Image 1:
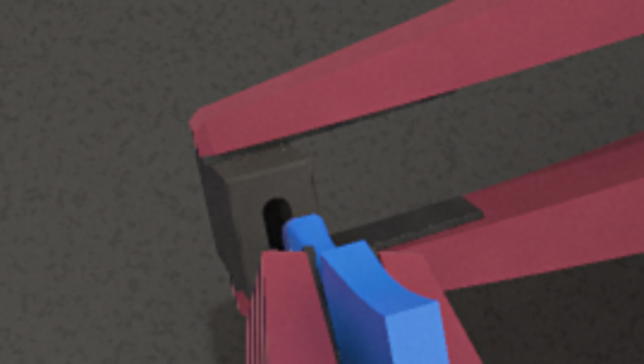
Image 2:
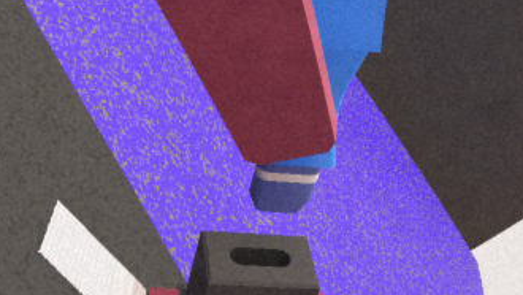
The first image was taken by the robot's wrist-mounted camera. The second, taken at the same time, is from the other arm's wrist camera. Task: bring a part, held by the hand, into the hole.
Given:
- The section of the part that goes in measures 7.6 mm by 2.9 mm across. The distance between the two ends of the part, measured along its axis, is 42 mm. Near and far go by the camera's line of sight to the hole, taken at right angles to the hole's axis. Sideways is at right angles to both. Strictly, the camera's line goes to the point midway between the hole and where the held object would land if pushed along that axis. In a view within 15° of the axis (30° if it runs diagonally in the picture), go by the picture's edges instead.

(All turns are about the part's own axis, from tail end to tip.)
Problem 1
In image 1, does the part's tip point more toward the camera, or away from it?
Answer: away
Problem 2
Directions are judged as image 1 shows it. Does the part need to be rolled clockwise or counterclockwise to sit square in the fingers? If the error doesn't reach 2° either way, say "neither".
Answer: clockwise
